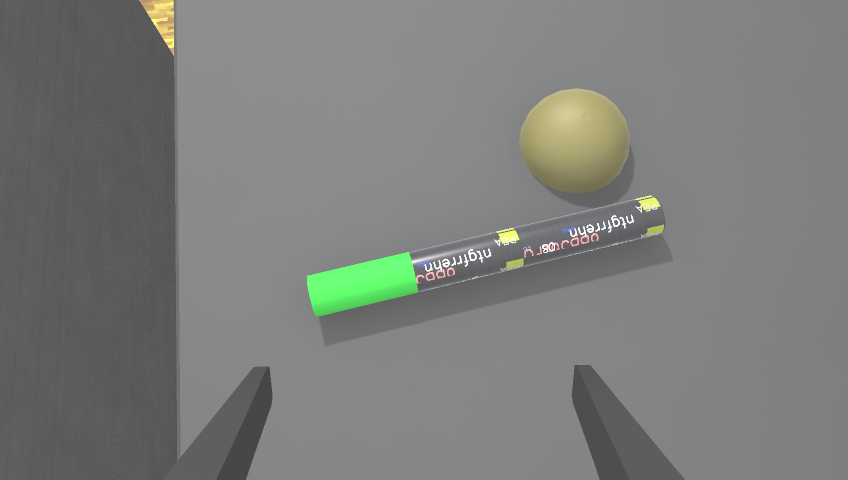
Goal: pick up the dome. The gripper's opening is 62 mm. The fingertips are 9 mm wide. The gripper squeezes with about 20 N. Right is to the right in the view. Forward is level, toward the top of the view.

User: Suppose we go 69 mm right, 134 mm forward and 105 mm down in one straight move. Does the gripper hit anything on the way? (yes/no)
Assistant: no
